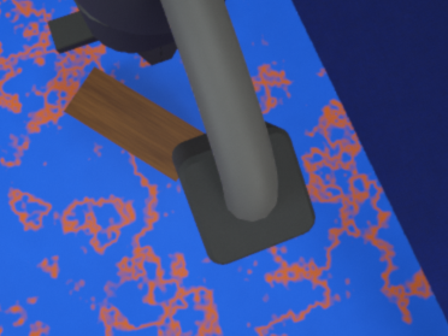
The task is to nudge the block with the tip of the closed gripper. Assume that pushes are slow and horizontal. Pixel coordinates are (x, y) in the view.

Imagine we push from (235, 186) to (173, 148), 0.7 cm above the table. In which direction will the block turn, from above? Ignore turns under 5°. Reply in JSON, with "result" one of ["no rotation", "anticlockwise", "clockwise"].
{"result": "no rotation"}
